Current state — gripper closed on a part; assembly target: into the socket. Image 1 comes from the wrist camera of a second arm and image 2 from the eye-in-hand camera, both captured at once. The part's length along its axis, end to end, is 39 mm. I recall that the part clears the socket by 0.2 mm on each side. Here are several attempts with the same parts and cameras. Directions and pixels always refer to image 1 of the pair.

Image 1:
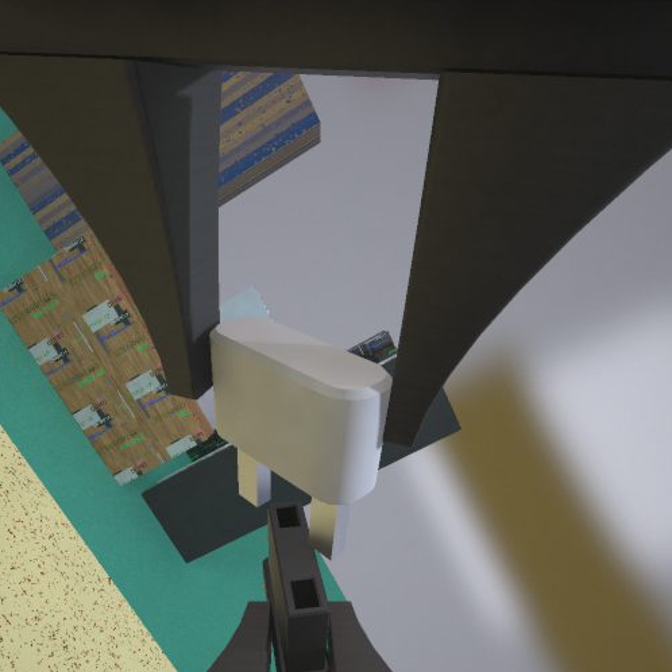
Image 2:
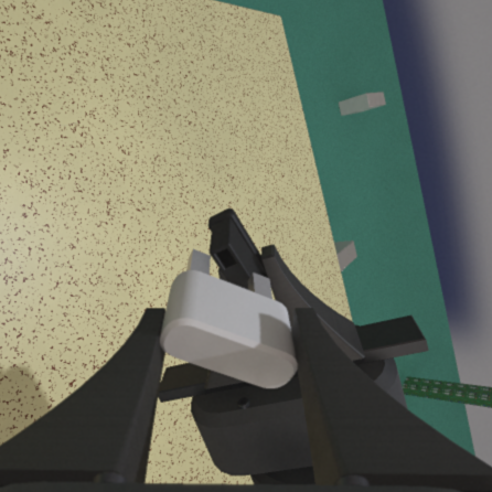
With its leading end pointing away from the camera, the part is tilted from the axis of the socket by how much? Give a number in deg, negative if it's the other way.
1
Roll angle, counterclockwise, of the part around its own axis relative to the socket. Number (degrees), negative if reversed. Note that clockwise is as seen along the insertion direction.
36
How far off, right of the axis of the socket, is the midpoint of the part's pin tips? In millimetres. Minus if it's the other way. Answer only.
-2
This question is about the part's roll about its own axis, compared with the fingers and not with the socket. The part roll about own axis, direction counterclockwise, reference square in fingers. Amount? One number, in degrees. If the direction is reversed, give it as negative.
-25
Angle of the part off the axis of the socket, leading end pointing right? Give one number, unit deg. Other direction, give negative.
-1
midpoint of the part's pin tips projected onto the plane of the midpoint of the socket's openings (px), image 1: (288, 525)

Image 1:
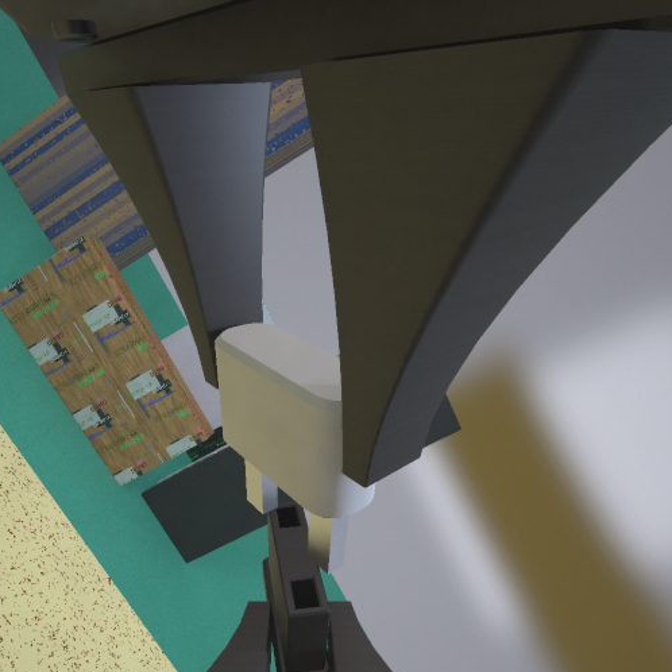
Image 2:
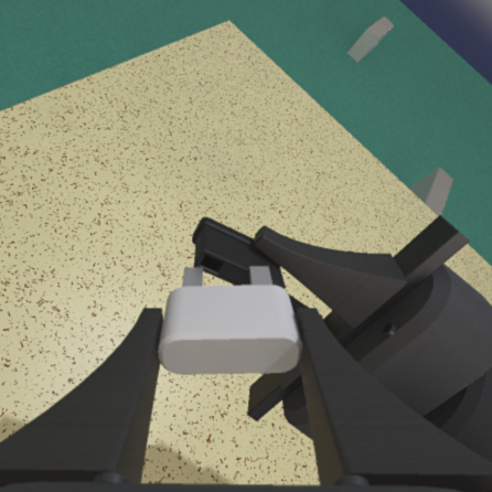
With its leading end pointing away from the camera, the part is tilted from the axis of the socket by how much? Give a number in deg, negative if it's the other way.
0
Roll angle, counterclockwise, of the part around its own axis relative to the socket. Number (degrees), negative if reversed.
29
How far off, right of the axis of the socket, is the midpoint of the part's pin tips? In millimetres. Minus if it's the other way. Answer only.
-1
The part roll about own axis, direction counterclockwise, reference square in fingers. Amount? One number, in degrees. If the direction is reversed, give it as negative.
0
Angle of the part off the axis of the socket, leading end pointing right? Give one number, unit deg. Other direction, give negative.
0
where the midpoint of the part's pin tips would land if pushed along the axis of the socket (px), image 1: (291, 532)

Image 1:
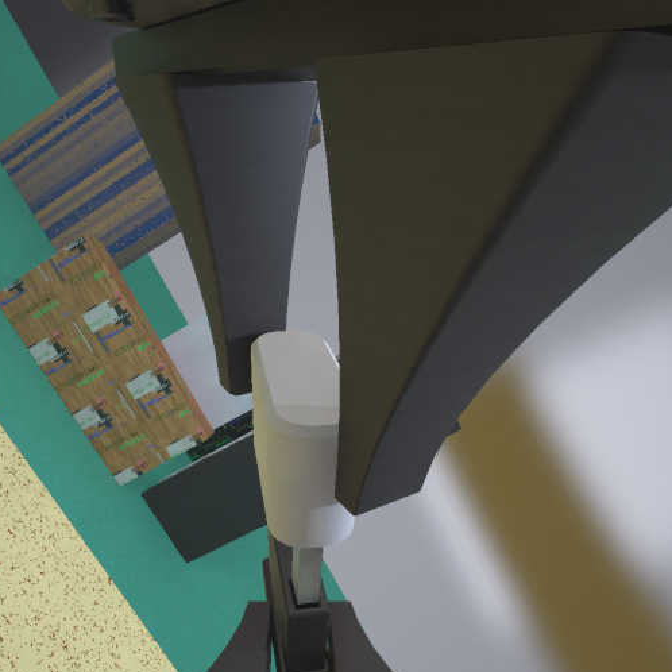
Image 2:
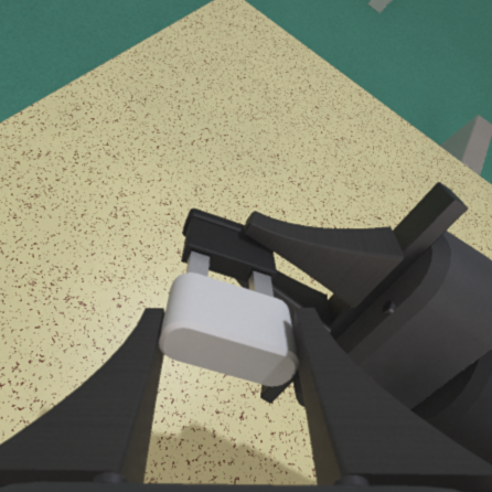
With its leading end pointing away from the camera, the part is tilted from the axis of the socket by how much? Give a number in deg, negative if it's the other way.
0
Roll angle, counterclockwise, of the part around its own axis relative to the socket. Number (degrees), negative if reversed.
0
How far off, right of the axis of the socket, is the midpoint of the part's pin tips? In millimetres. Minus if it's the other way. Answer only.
0
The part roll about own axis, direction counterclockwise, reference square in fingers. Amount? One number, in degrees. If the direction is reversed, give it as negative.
-21
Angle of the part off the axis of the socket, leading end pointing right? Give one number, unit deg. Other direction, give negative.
0
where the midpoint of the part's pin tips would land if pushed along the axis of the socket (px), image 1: (295, 550)
